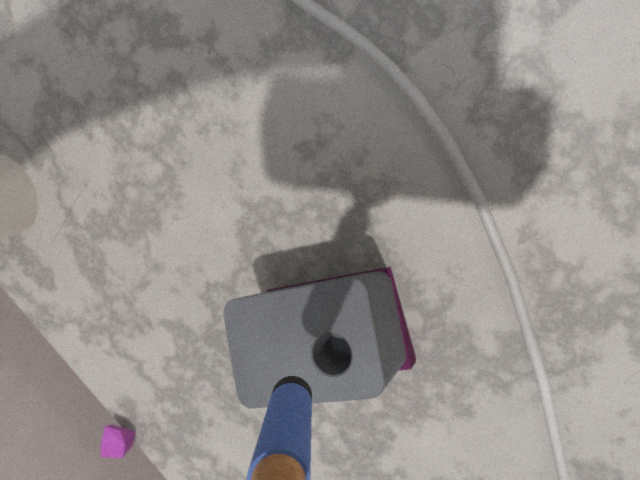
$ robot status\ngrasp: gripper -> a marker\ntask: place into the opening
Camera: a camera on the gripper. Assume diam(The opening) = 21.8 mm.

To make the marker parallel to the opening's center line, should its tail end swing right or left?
Left
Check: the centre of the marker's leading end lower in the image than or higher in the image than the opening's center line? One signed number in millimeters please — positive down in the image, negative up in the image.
6.2
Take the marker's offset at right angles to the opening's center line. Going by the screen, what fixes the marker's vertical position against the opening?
Bring it higher
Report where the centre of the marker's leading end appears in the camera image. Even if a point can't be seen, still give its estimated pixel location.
(292, 395)
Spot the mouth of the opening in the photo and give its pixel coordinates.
(331, 354)
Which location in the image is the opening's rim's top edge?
(331, 333)
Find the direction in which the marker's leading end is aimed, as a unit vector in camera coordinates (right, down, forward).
[-0.01, 0.02, 1.00]
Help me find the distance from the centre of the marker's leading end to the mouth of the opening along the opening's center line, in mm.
48.8 mm
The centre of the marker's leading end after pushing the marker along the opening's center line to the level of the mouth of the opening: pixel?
(331, 366)
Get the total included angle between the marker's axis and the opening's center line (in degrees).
22 deg
